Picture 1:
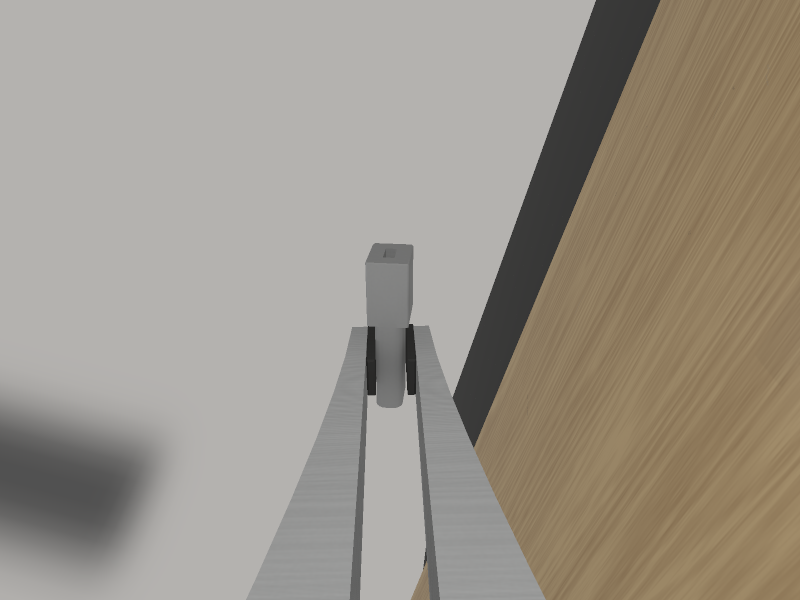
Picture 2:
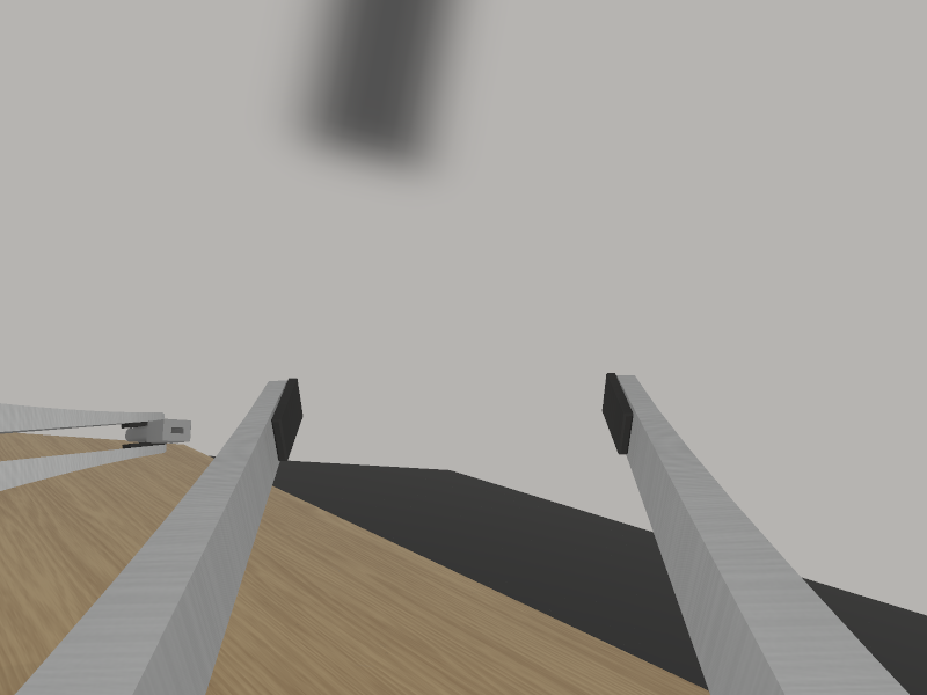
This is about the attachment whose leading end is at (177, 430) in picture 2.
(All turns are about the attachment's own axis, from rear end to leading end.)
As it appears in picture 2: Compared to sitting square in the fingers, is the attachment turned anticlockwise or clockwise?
Clockwise
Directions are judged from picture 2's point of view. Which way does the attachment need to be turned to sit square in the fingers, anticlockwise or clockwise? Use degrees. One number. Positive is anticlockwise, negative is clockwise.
7
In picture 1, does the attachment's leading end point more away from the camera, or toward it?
Toward
